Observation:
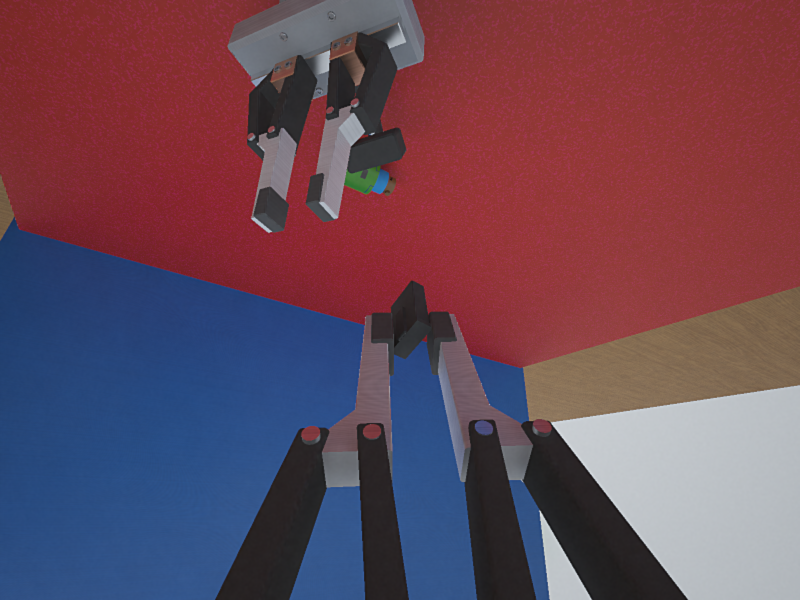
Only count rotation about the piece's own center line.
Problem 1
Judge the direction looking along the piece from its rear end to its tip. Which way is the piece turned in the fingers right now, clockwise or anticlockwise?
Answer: Clockwise
